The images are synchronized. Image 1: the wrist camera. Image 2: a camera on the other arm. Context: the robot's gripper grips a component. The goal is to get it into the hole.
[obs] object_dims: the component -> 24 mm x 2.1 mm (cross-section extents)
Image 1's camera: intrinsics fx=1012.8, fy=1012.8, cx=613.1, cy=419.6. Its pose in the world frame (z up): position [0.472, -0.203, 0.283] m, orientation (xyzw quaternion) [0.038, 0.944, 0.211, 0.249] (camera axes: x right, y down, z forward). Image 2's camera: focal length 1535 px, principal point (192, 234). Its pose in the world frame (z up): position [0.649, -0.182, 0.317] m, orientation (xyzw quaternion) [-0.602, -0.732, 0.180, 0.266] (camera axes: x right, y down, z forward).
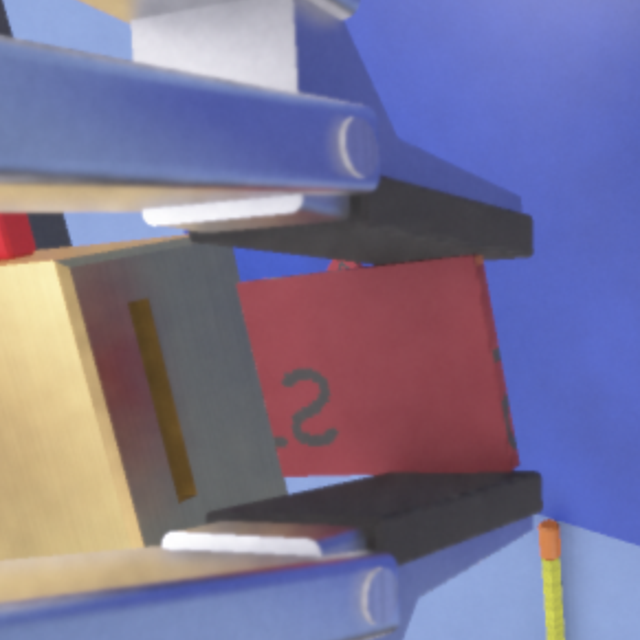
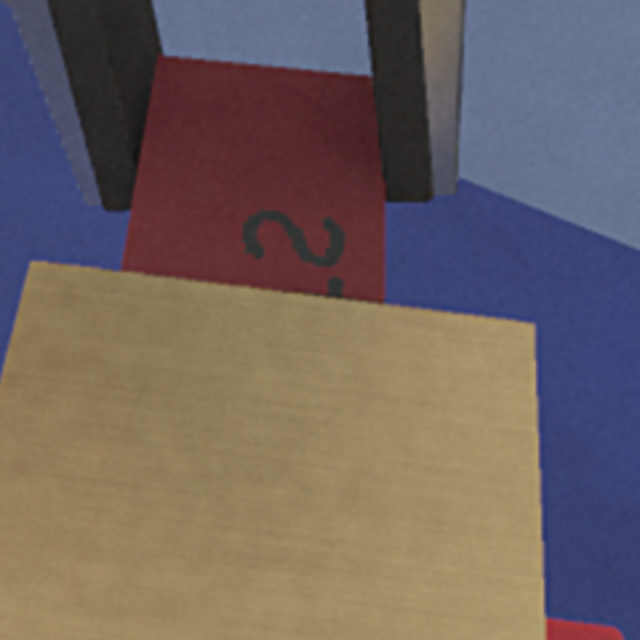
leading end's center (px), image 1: (264, 380)
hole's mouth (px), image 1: (163, 402)
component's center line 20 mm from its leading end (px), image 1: (404, 370)
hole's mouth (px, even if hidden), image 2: (255, 348)
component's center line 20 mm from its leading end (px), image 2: (264, 147)
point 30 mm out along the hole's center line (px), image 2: (284, 103)
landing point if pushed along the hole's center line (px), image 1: (198, 382)
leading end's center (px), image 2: (251, 293)
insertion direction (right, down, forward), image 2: [-0.12, 0.73, -0.67]
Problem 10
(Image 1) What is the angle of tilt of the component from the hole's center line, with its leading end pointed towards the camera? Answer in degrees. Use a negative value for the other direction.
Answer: 3
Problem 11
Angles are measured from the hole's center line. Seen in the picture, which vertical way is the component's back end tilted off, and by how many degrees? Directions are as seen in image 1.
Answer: Up, 2°
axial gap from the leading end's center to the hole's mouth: 10.8 mm
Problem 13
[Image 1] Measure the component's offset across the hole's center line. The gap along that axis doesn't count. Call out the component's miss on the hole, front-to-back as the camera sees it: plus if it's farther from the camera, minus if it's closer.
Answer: +5.4 mm
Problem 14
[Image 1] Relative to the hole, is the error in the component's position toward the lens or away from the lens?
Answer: Away from the lens
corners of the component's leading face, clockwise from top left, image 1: (234, 283), (246, 280), (292, 471), (281, 477)
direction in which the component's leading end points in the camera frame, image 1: [-0.92, 0.04, 0.38]
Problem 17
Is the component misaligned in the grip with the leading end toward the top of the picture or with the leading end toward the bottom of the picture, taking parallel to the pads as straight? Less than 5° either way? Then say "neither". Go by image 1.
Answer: neither
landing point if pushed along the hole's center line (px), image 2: (239, 389)
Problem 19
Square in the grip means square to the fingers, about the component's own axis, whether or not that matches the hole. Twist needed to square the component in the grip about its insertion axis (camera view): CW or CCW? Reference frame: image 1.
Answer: CW
